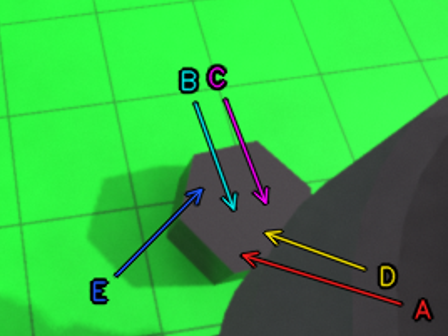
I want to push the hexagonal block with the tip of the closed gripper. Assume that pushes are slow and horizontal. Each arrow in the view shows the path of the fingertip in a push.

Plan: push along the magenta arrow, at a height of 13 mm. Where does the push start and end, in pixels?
From [225, 100] to [265, 202]

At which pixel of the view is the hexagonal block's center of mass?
[235, 213]

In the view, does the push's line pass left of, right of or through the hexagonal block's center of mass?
Right of it

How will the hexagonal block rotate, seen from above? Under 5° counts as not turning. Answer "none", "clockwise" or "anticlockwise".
clockwise
